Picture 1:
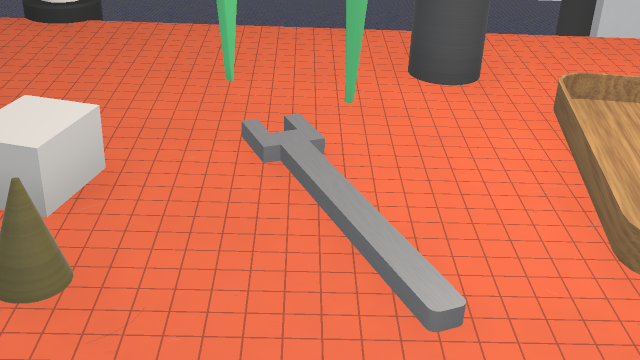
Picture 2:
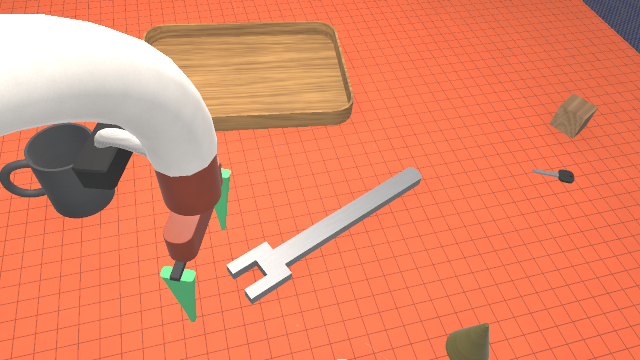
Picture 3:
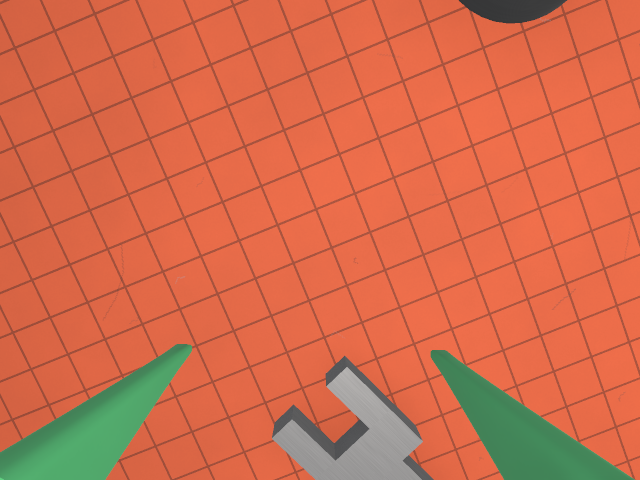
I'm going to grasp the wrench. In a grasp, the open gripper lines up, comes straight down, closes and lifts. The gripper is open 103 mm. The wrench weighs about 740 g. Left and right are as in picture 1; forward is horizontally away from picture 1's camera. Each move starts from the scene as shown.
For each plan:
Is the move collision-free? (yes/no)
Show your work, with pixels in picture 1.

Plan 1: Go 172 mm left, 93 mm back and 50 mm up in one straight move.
Path of the gripper's tip: [287, 90] to [35, 61]
Height above the table: 26 mm to 76 mm
Nothing is in the way.
Answer: yes

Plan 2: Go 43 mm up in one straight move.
Path of the gripper's tip: [287, 90] to [288, 41]
Height above the table: 26 mm to 69 mm
Nothing is in the way.
Answer: yes
